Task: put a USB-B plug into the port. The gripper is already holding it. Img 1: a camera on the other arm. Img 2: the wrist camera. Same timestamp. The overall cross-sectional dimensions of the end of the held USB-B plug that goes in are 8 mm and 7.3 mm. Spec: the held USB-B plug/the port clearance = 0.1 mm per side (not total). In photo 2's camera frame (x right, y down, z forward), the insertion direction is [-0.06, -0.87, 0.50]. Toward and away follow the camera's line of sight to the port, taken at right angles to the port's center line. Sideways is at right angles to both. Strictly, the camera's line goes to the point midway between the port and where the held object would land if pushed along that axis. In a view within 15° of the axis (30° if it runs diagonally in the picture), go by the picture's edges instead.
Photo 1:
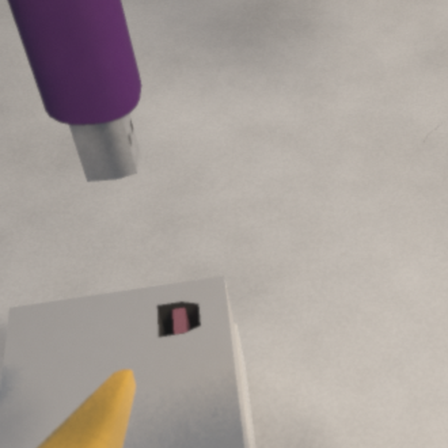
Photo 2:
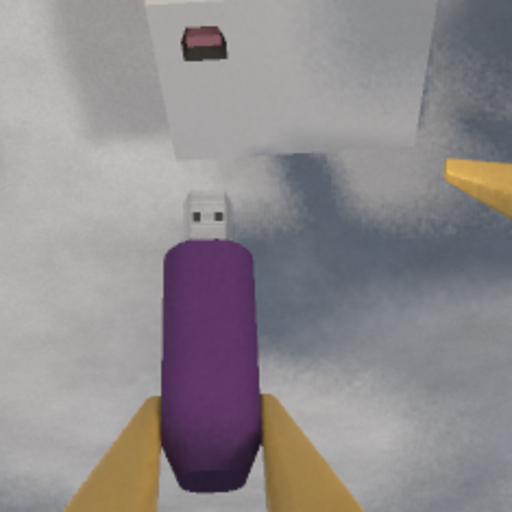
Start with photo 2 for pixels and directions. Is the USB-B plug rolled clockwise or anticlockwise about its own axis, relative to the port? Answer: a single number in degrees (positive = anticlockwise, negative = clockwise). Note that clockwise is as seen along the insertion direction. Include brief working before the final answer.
Across its tip, its midline runs from (183, 204) to (231, 204)
Matched to the port, that would run from (183, 205) to (231, 202)
So it's rolled about 5° clockwise
Answer: -5
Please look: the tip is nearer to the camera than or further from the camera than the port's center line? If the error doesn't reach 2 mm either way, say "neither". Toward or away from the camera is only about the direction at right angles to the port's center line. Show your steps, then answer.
Photo 2: tip at (207, 204), port at (203, 43)
Photo 1: tip at (114, 165), port at (178, 317)
Let g be the gap along the axis, d the offset away from photo 2's camera, and s the offset to the right in photo 2
s ≈ 0.2 mm
In photo 2 it looks 25.0 mm out along the axis: 0.64 g + 0.77 d = 25.0
In photo 1 it looks -3.3 mm across the axis (right is positive): -0.97 d - 0.23 s = -3.3
Solving: g = 35.0 mm, d = 3.4 mm
Answer: Further
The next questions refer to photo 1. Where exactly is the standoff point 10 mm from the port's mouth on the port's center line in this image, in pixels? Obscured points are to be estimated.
(168, 278)
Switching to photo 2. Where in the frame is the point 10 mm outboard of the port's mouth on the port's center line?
(204, 82)
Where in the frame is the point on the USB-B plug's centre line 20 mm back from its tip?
(209, 304)
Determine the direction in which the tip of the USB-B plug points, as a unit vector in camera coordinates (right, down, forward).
[-0.06, -0.87, 0.50]
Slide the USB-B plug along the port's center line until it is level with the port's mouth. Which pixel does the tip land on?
(205, 58)
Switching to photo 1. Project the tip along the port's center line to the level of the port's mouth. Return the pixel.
(160, 320)
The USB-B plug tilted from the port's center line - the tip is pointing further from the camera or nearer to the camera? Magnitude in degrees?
0°
